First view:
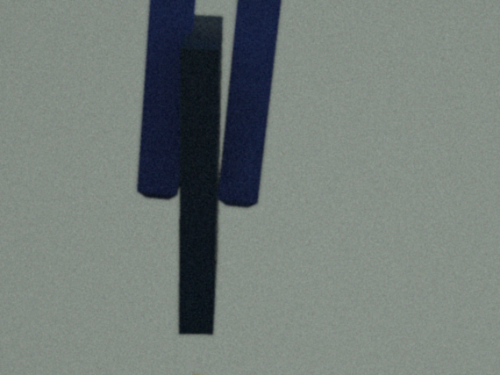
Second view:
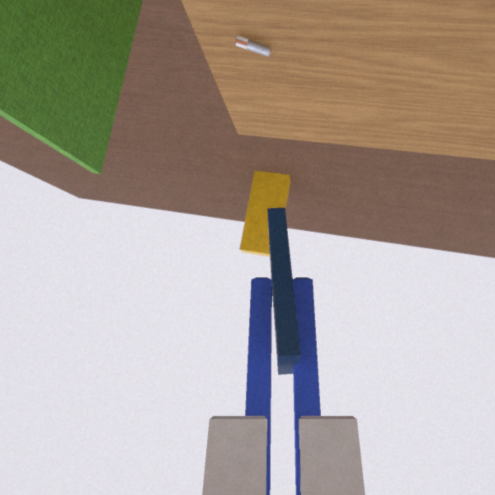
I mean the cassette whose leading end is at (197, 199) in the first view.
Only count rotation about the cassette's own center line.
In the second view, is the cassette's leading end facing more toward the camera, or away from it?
toward
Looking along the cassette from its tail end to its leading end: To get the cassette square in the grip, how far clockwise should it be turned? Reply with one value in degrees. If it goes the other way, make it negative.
-4.2
